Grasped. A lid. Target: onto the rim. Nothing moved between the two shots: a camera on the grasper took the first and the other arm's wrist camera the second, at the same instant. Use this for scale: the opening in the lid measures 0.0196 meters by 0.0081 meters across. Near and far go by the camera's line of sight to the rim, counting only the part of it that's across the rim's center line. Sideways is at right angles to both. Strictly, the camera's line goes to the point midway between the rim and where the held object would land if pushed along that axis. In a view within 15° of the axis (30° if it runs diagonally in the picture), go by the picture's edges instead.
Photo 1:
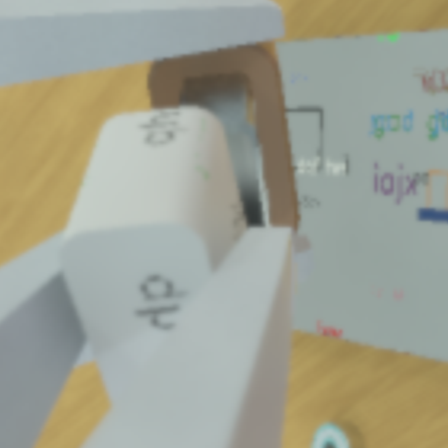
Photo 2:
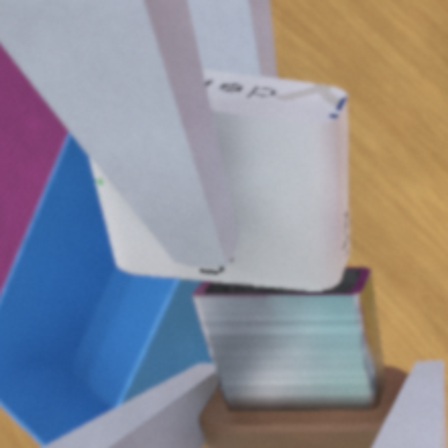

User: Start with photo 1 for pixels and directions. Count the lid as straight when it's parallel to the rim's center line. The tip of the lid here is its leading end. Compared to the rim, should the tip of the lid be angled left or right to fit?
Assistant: Left.
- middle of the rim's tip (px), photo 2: (284, 281)
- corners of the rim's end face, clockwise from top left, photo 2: (214, 268), (372, 266), (360, 294), (188, 296)
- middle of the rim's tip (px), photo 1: (229, 215)

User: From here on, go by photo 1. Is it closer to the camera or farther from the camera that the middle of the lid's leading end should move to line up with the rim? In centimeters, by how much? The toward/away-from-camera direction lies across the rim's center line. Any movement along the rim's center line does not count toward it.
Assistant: 0.2 cm farther

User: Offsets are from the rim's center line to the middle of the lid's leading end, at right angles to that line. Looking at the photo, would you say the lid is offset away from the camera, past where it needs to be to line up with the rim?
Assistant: No

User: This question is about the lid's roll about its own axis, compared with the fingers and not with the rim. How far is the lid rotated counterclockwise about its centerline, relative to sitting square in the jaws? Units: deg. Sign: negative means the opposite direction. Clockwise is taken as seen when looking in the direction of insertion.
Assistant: +3

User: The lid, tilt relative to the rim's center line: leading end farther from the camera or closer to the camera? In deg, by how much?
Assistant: 10 degrees closer

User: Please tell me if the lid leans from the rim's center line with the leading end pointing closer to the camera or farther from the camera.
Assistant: closer
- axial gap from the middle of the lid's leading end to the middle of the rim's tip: 0.5 cm
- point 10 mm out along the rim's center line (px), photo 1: (231, 262)
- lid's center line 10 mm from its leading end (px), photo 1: (171, 281)

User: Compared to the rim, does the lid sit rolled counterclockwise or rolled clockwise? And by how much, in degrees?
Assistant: 3 degrees counterclockwise

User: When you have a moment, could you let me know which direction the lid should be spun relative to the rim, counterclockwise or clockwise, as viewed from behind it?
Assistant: Clockwise
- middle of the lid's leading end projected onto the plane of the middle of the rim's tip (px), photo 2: (249, 295)
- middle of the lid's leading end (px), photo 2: (239, 257)
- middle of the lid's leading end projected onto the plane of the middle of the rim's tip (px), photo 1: (186, 194)
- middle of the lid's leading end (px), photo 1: (184, 214)
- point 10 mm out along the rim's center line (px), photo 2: (266, 195)

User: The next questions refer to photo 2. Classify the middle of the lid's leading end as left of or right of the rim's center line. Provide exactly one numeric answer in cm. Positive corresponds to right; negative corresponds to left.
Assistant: -0.4

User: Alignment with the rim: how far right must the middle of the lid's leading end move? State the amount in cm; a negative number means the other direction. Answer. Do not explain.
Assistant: +0.4

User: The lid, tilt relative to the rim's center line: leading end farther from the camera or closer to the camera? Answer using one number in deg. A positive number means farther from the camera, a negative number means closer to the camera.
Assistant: +9

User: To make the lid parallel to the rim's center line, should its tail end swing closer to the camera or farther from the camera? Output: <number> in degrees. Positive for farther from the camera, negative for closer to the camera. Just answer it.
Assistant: +9
